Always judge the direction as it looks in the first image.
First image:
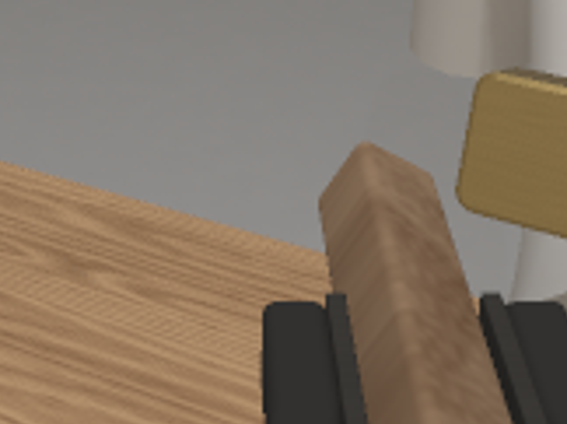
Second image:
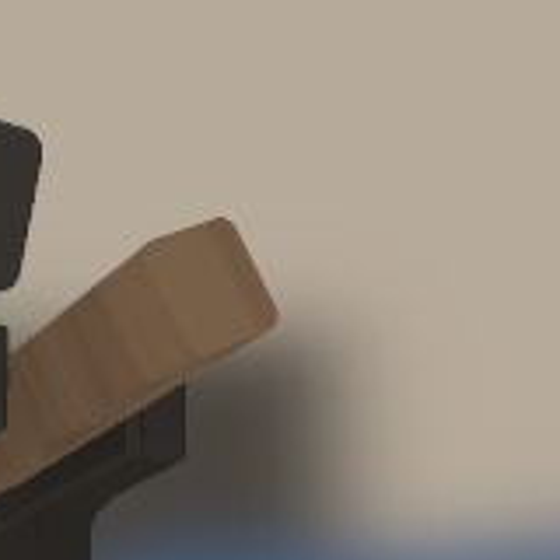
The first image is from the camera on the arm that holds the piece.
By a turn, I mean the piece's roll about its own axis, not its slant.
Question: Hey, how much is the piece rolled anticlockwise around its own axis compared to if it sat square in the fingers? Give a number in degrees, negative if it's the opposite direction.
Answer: -30
